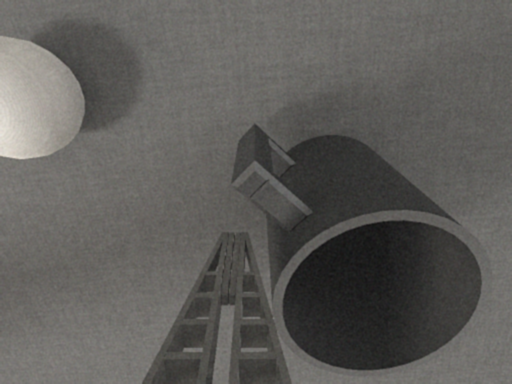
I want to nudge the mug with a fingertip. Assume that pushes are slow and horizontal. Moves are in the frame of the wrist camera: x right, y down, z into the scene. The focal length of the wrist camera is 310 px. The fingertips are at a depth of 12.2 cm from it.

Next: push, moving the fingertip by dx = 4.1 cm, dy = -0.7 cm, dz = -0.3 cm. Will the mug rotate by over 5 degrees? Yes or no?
Yes

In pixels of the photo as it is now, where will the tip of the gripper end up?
[340, 221]

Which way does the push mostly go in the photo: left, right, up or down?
right

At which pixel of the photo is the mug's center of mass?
[334, 221]

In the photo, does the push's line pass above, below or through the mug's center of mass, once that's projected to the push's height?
Above it

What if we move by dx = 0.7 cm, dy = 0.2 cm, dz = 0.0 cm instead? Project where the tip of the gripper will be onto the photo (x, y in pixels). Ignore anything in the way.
[252, 243]

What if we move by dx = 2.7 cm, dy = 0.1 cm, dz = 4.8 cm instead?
[290, 226]

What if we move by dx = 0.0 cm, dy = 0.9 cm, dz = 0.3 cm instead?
[235, 259]

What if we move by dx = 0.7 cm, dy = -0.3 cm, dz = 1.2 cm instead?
[252, 227]

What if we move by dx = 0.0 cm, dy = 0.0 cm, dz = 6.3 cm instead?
[242, 222]

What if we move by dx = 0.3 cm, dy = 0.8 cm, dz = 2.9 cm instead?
[246, 245]

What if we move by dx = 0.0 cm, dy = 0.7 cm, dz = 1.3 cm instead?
[237, 249]
